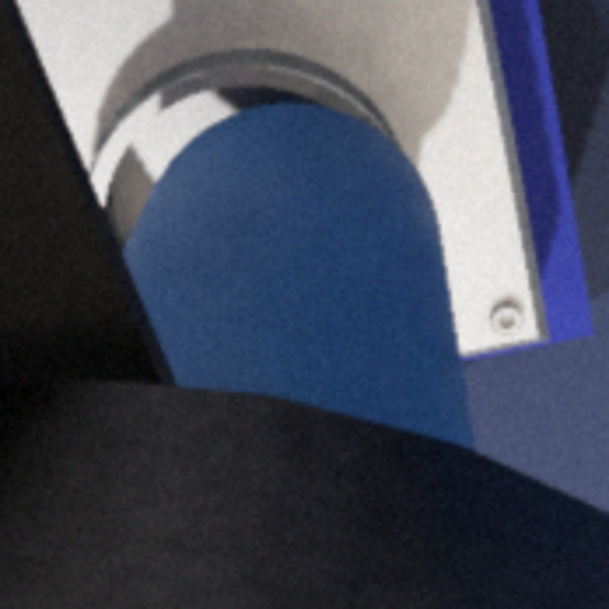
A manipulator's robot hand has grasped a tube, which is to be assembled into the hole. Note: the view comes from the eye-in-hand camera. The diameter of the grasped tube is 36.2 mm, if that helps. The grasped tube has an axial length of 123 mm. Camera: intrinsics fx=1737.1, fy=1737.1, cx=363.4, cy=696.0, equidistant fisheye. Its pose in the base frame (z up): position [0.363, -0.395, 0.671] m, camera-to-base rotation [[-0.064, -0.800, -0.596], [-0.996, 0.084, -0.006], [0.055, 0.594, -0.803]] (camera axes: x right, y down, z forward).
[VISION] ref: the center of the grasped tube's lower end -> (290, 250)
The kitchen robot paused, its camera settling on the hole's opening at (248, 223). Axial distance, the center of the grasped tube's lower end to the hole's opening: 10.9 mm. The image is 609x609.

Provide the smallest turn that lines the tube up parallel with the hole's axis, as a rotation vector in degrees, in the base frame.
[3, -6, 0]

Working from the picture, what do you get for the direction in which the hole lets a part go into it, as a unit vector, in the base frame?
[0.00, 0.00, -1.00]

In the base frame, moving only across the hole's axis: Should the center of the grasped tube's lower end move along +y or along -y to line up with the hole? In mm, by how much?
5.2 mm +y

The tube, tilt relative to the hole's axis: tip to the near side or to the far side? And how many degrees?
6° to the far side

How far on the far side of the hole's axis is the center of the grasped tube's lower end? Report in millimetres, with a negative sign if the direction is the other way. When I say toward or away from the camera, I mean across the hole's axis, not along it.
-0.6
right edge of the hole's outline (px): (393, 221)
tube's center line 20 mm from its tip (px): (283, 300)
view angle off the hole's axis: 21°
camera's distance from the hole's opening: 22.0 cm
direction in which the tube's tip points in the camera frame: [0.00, -0.51, 0.86]
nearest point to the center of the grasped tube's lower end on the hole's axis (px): (247, 255)
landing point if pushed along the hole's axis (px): (289, 218)
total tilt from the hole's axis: 7°
